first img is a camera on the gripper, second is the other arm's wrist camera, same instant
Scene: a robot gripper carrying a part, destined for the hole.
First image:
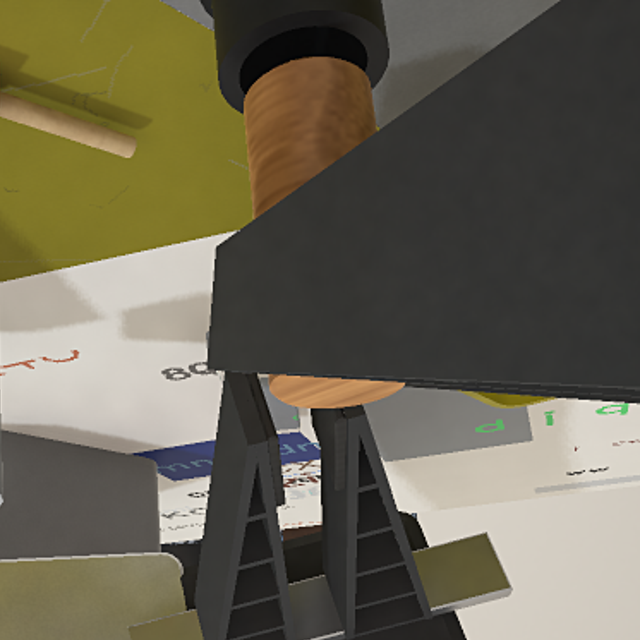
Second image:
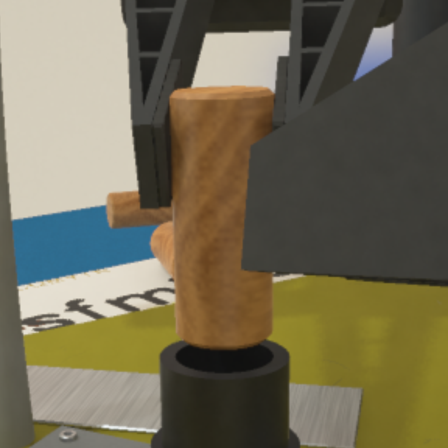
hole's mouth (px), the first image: (302,71)
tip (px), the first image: (305,94)
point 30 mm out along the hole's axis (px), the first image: (327,279)
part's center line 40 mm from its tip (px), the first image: (340,385)
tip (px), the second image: (224,334)
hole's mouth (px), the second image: (224,355)
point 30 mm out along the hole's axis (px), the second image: (222,179)
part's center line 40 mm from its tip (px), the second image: (221,91)
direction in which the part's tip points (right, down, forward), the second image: [0.03, 0.95, 0.30]
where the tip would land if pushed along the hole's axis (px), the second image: (224,355)
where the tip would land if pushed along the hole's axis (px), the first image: (303,71)
